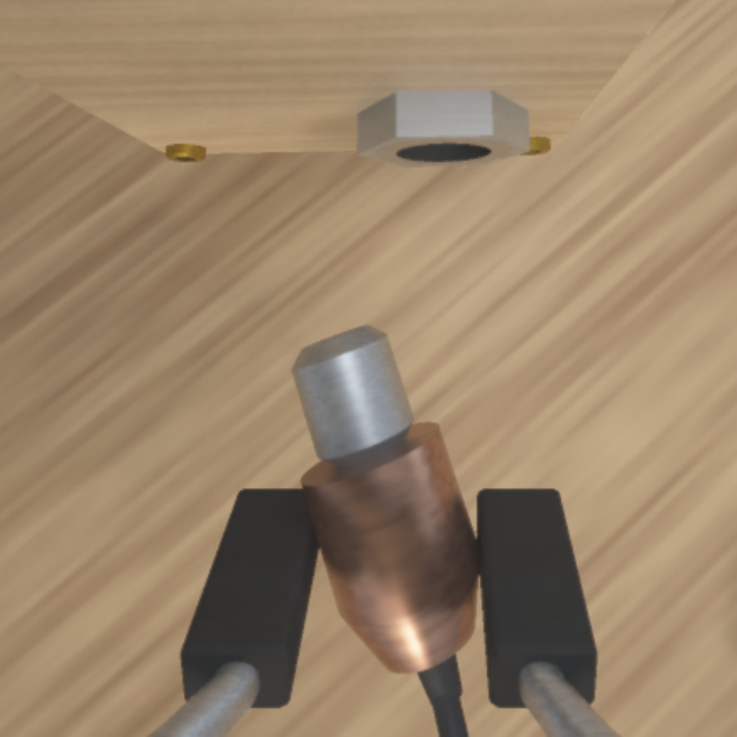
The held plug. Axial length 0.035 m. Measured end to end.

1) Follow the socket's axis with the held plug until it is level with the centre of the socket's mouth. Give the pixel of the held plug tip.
(337, 149)
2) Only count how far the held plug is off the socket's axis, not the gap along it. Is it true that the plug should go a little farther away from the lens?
Yes
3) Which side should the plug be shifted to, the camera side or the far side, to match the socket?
The far side, 3 mm.
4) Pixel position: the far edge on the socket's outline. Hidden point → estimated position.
(440, 161)
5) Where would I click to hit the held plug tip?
(335, 336)
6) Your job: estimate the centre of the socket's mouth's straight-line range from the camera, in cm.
9.7 cm
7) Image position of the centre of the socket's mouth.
(443, 152)
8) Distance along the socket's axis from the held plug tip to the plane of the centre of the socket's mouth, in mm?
23 mm
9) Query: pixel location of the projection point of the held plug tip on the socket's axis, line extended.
(448, 333)
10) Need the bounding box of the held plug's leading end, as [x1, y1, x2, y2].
[301, 324, 368, 349]
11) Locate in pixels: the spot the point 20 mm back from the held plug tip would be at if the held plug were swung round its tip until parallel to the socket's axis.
(333, 516)
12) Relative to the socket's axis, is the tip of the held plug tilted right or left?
Left
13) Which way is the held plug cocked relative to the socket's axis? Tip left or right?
Left
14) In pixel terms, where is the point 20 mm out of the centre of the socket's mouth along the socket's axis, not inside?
(447, 305)
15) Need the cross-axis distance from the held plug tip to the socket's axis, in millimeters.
14 mm
